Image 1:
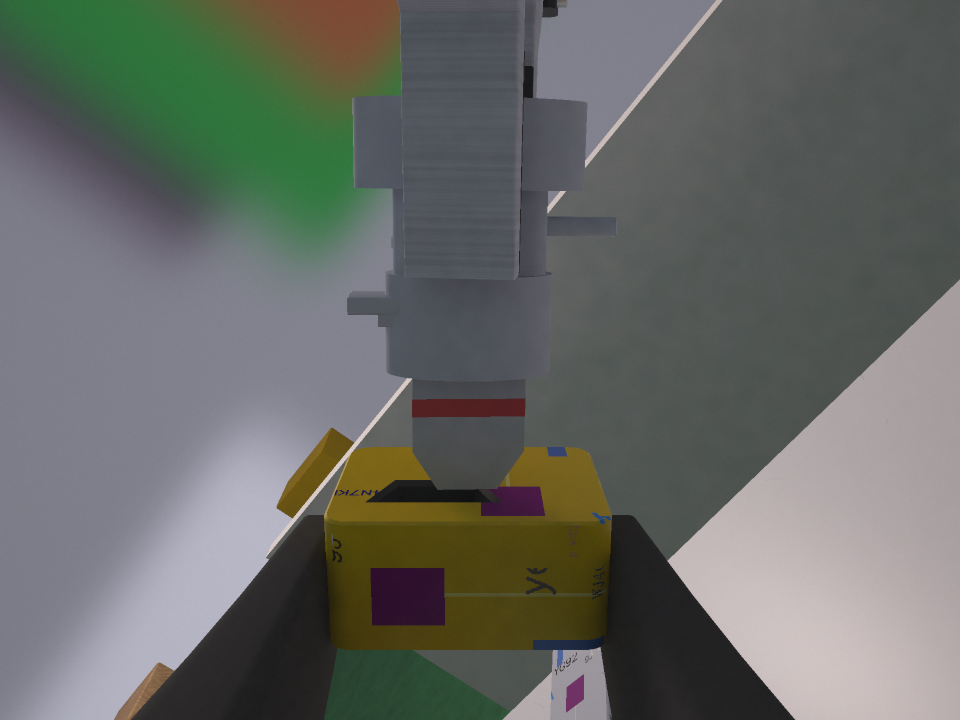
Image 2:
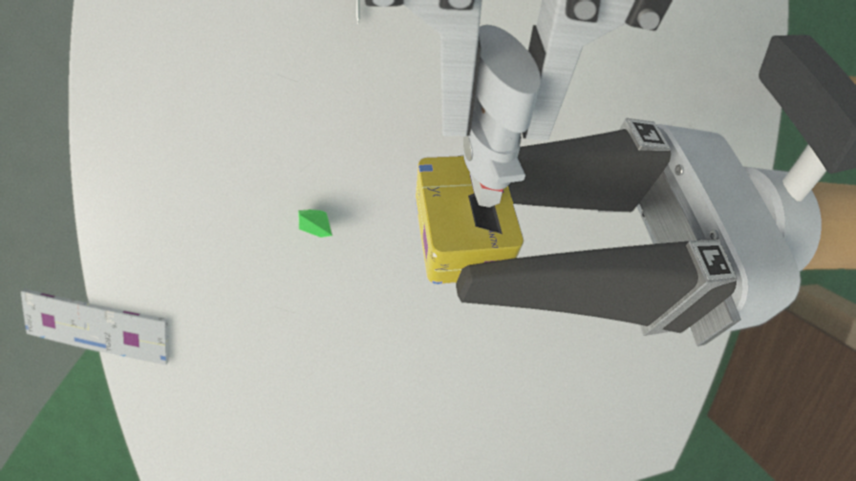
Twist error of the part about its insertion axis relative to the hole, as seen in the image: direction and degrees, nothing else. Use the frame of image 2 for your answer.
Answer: counterclockwise 4.5°
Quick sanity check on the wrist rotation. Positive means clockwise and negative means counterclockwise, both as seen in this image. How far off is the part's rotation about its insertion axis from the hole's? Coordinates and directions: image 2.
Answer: -4.5°
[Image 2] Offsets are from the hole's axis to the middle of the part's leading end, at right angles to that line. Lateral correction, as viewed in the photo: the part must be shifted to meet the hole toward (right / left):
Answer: Right
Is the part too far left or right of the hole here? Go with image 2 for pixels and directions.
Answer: left
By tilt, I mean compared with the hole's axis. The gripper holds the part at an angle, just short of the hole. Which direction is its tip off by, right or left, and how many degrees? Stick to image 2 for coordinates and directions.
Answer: Right, 2.5 degrees
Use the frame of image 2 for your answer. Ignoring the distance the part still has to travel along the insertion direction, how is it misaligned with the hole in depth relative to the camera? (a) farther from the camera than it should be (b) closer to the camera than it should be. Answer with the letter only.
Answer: a
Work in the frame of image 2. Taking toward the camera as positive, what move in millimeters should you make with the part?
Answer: 4.1 mm
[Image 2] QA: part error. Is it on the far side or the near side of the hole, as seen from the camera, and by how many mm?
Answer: Far side, 4.1 mm
